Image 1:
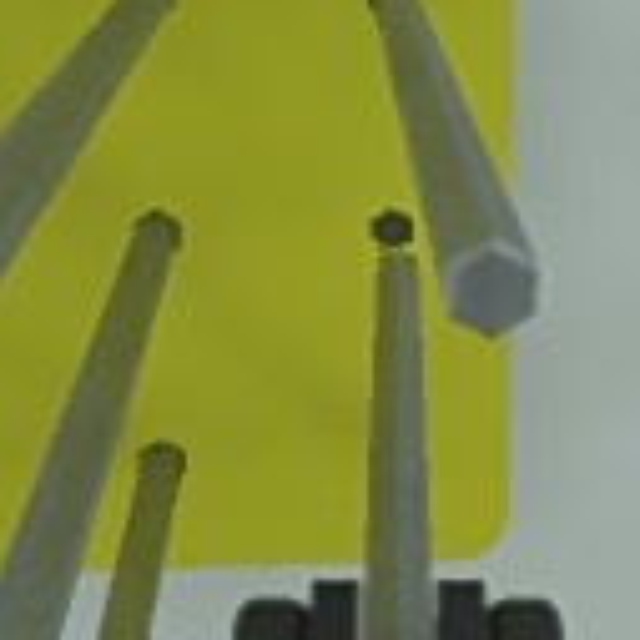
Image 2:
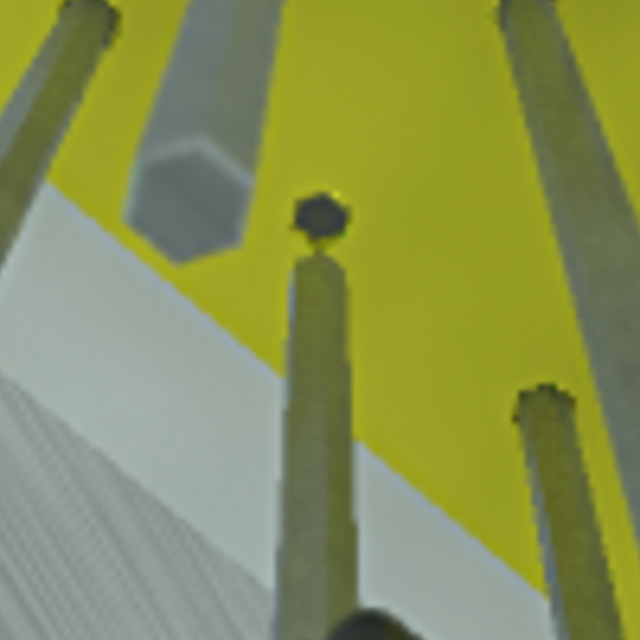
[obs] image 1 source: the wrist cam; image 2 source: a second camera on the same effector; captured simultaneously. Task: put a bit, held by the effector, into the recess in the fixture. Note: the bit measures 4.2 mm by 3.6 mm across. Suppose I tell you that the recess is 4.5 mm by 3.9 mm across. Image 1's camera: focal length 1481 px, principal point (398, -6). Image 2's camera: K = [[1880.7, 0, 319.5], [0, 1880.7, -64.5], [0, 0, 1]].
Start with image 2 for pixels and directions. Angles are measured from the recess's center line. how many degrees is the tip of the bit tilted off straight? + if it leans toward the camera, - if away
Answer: -3°
